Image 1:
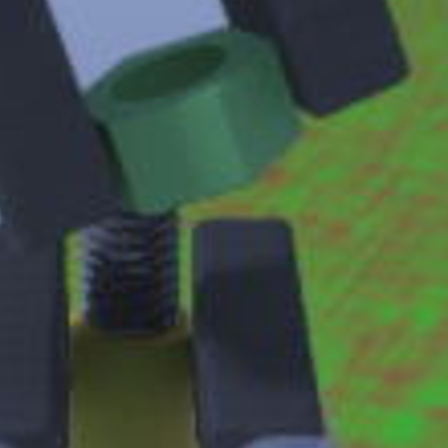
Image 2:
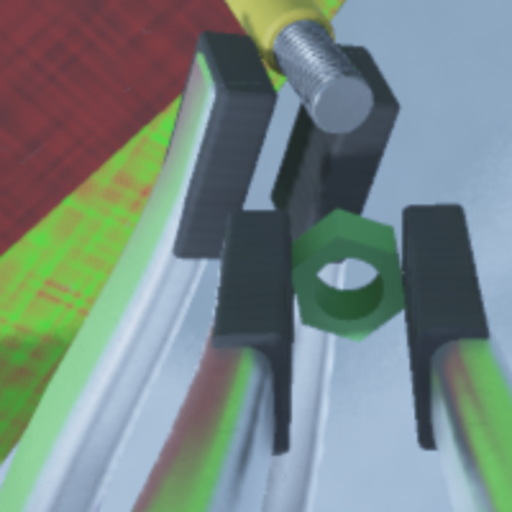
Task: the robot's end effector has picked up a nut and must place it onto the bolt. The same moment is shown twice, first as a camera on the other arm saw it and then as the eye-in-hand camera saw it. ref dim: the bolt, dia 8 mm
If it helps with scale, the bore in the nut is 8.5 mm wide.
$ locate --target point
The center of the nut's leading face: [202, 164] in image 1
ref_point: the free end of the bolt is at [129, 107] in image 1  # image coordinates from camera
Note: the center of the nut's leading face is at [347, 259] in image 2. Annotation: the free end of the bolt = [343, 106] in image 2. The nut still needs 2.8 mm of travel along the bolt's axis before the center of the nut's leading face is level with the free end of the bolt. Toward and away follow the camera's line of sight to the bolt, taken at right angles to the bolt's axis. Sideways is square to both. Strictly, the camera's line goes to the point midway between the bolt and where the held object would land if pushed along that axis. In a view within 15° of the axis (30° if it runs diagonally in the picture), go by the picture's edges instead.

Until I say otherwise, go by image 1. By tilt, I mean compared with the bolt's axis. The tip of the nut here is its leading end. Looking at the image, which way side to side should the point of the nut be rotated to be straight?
Left
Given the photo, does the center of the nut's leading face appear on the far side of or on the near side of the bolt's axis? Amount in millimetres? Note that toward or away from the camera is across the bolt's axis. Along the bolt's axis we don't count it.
near side, 20 mm
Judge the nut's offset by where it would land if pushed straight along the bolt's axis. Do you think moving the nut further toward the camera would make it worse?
Yes
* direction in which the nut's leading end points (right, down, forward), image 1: [0.33, 0.93, 0.16]
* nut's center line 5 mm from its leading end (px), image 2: [348, 281]
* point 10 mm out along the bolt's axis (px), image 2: [372, 147]
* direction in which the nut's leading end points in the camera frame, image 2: [0.00, -0.30, 0.95]
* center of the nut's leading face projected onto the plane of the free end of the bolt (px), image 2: [340, 247]
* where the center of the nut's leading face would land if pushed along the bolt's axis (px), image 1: [202, 203]
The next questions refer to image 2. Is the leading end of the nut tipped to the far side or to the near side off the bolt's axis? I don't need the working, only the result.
far side
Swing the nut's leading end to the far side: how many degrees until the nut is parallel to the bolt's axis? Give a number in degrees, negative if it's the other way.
-13
